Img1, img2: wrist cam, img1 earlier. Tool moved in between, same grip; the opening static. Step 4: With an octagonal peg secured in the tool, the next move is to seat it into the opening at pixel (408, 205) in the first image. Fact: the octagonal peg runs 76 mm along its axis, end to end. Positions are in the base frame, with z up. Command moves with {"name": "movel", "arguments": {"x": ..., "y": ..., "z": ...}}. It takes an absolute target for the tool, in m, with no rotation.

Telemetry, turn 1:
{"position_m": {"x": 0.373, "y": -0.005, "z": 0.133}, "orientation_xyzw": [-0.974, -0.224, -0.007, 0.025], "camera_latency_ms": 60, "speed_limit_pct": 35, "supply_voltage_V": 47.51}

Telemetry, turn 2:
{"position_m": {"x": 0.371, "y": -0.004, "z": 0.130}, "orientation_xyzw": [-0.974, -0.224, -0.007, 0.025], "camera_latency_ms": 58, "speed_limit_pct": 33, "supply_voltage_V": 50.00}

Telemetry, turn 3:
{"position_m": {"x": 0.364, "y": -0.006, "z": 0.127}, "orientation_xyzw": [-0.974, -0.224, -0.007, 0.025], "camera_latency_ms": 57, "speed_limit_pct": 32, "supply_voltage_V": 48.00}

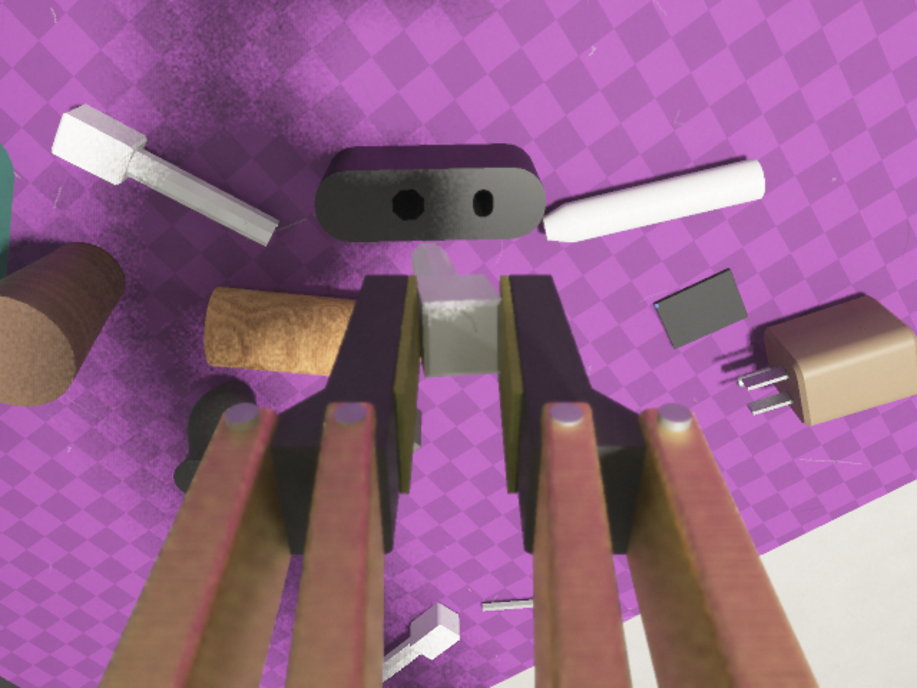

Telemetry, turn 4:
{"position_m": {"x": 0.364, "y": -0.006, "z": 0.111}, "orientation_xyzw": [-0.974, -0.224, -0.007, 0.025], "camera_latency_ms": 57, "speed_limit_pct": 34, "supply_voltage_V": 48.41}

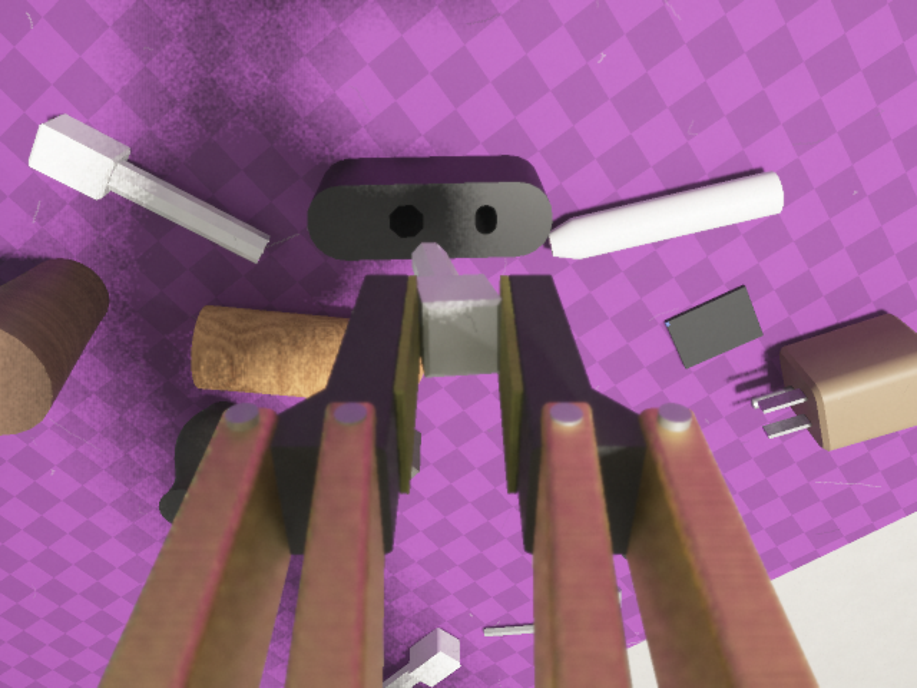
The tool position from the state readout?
{"x": 0.364, "y": -0.006, "z": 0.111}
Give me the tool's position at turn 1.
{"x": 0.373, "y": -0.005, "z": 0.133}
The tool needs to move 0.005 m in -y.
{"name": "movel", "arguments": {"x": 0.364, "y": -0.011, "z": 0.111}}
